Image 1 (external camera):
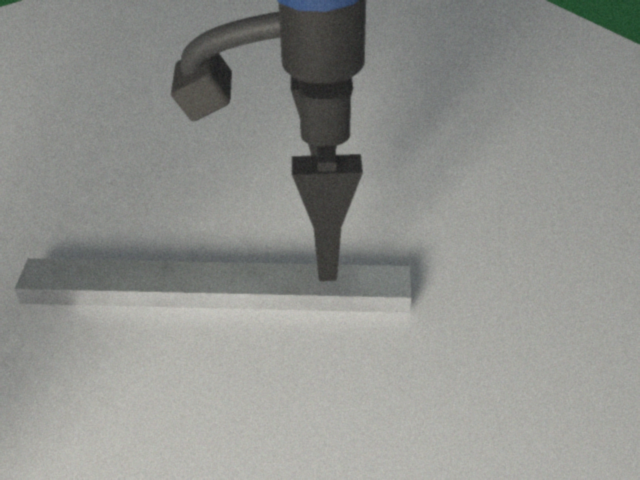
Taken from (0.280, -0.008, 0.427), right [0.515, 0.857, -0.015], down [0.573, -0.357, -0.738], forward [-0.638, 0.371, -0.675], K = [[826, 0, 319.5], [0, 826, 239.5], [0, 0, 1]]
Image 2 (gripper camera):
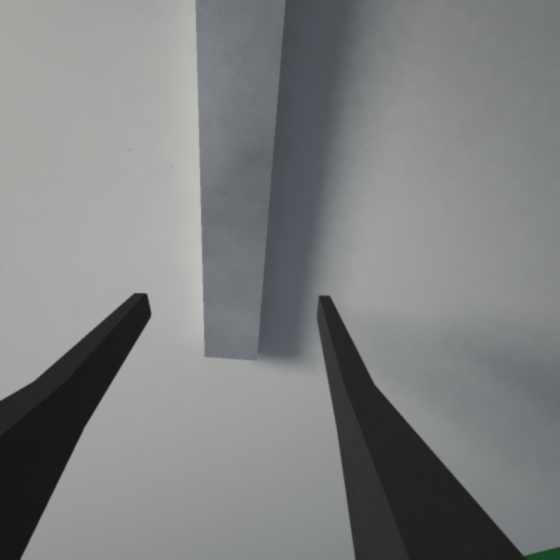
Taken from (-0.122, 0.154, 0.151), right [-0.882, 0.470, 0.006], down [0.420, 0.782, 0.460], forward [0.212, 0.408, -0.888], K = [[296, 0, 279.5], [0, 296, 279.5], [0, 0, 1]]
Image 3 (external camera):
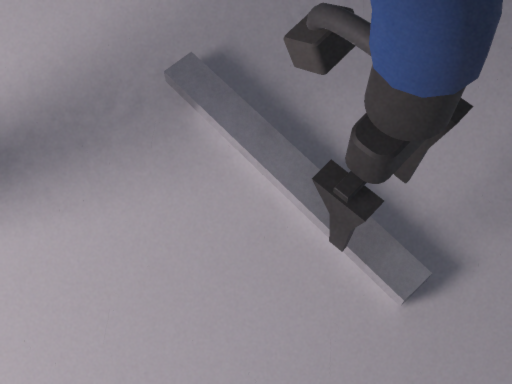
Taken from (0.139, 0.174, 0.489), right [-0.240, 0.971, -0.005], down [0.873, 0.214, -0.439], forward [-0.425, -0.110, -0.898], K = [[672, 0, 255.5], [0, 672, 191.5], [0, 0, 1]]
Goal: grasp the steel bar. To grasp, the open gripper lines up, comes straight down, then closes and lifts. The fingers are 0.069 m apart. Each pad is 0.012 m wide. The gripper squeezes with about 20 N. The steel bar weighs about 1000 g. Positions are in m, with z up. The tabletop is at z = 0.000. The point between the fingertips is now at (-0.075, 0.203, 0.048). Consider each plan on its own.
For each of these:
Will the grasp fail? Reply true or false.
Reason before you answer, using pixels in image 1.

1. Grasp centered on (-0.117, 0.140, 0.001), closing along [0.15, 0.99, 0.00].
Open fingertips: (174, 300) and (266, 273)
Their height above the table: 0.001 m
Way in: a finger hits the steel bar at (267, 264).
Answer: true

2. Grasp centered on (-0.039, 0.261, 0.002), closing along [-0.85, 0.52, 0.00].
Open fingertips: (426, 324) and (419, 255)
Their height above the table: 0.002 m
Way in: clear.
Between the pads: nothing. They close 0.004 m to the side of it.
Answer: true

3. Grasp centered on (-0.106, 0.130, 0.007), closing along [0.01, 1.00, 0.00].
Open fingertips: (168, 315) and (258, 278)
Their height above the table: 0.007 m
Way in: a finger hits the steel bar at (254, 266).
Answer: true
